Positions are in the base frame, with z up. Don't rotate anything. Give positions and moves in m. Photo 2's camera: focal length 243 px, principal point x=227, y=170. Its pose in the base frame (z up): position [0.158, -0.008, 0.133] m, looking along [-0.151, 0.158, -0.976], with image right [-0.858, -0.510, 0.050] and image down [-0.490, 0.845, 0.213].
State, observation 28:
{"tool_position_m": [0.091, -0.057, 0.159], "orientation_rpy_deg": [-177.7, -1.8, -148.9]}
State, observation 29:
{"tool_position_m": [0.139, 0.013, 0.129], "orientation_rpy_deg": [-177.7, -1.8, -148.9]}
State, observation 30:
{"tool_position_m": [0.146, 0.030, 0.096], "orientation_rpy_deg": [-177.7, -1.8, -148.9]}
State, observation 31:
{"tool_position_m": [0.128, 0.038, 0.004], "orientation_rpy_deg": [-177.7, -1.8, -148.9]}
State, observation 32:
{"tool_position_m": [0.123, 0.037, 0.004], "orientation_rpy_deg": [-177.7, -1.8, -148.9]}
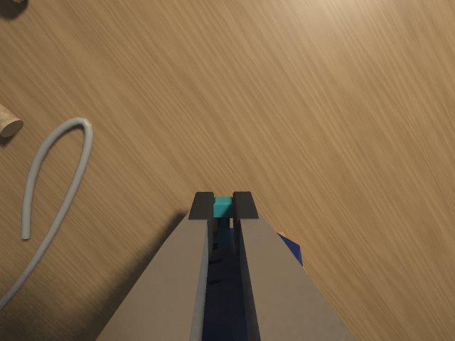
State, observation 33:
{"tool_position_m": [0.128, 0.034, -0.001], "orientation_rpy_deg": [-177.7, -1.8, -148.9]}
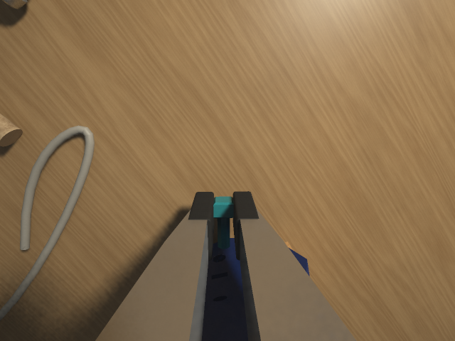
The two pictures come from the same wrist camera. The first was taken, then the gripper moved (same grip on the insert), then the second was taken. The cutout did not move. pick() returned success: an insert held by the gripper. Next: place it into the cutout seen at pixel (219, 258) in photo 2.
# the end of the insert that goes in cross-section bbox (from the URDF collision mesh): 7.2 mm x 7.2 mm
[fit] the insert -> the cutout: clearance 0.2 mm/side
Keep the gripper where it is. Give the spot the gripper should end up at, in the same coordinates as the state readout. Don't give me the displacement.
[0.128, 0.034, -0.001]
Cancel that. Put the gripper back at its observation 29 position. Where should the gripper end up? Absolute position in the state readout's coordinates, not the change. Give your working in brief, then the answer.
Now at [0.128, 0.034, -0.001]
Move by [0.011, -0.021, 0.130]
x: 0.128 + 0.011 = 0.139
y: 0.034 - 0.021 = 0.013
z: -0.001 + 0.130 = 0.129
So: [0.139, 0.013, 0.129]
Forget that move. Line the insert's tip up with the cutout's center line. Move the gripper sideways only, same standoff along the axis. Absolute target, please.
[0.131, 0.037, -0.002]
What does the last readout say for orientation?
[-177.7, -1.8, -148.9]
